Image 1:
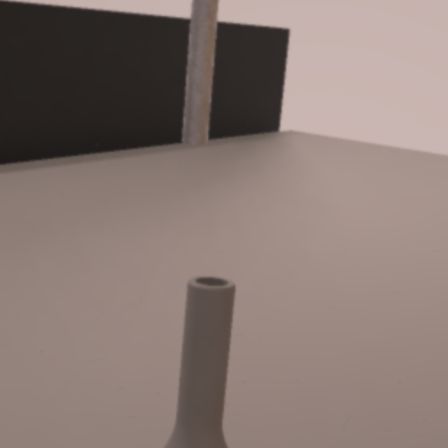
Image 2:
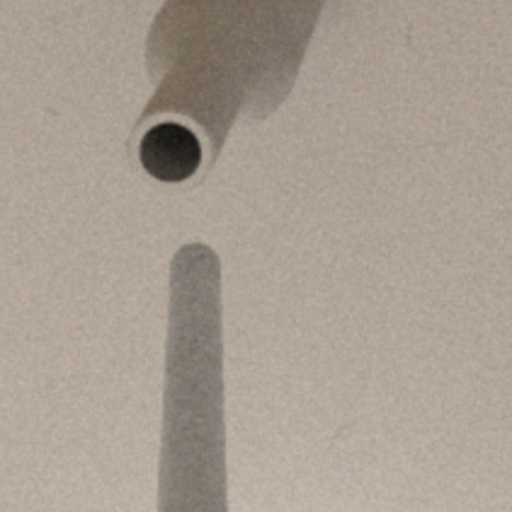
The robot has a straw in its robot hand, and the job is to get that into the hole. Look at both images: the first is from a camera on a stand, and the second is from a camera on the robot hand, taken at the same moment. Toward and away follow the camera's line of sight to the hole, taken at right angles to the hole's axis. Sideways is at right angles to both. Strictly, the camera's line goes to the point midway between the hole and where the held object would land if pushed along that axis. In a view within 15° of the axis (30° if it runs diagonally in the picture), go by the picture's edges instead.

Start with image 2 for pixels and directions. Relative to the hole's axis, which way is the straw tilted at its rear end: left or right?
Right
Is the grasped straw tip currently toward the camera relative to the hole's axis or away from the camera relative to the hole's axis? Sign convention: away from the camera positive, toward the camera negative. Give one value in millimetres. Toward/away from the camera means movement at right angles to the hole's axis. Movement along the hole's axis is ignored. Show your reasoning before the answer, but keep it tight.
Image 2: tip at [195, 266], hole at [170, 152]
Image 1: tip at [194, 141], hole at [211, 281]
Let g be the gap along the axis, d the offset away from image 2's camera, and s the offset to the right in image 2
s ≈ 7.4 mm
In image 2 it looks 8.7 mm out along the axis: 0.31 g + 0.95 d - 0.05 s = 8.7
In image 1 it looks 27.0 mm out along the axis: 0.97 g + 0.2 d - 0.16 s = 27.0
Solving: g = 29.0 mm, d = 0.1 mm
Final answer: 0.1
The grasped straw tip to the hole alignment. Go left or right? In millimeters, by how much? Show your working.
Tip at [195, 266], hole at [170, 152]
Gap along the axis ≈ 29.2 mm
Pushed straight in, it lands at [230, 181]
Its miss has a component of 67.0 px right
Scale that way ≈ 9.05 px/mm
Offset = 67.0 / 9.05 = 7.4 mm
Final answer: Left, 7.4 mm
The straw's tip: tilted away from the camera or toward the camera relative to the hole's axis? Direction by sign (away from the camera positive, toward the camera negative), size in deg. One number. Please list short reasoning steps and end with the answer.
Tip at [195, 266]
50 mm back along its center line: [192, 448]
If it were straight, that would be at [105, 483]
The difference has a component of 66.0 px toward the camera
At about 12.1 px/mm, that's 66.0 / 12.1 = 5.5 mm
Its rear end leans asin(5.5 / 50) = 6° that way, so its tip points away from the camera
Final answer: 6
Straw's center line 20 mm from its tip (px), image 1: [202, 38]
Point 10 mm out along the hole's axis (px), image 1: [216, 235]
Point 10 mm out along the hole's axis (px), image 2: [156, 178]
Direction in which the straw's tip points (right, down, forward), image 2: [0.01, -0.26, 0.97]
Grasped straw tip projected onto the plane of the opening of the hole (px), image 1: [182, 285]
